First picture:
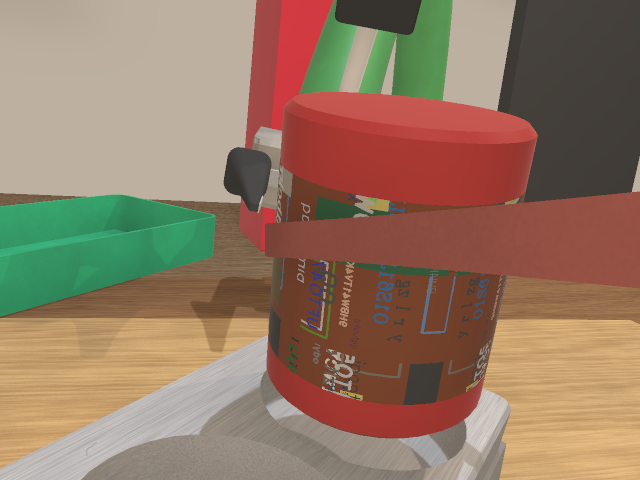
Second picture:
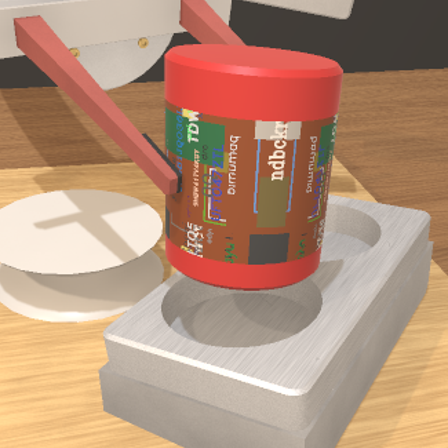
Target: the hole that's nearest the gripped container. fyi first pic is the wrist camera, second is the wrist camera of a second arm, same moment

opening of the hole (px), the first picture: (363, 400)
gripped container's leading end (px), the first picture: (371, 372)
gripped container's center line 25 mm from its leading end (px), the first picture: (383, 293)
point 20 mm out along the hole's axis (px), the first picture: (377, 341)
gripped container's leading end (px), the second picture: (243, 258)
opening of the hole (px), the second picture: (242, 300)
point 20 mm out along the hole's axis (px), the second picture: (239, 255)
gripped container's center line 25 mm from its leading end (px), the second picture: (246, 197)
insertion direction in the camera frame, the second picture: [0.02, 0.83, 0.56]
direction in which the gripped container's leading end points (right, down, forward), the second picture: [-0.08, 0.87, 0.49]
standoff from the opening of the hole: 14 mm
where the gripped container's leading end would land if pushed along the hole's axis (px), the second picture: (245, 289)
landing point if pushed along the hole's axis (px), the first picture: (361, 415)
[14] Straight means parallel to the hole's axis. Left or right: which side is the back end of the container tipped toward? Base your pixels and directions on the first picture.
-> Left
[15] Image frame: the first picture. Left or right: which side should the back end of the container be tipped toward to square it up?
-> Right
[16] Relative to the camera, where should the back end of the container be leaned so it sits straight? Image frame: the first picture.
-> Away from the camera
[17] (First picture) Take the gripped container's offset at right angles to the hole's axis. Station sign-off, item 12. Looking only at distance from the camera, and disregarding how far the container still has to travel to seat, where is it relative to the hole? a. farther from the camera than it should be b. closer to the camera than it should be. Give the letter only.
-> b
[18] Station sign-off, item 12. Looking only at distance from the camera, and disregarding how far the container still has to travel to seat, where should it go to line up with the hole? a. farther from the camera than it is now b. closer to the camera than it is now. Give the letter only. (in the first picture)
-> a
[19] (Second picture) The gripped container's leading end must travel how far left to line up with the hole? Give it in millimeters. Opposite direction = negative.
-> 1
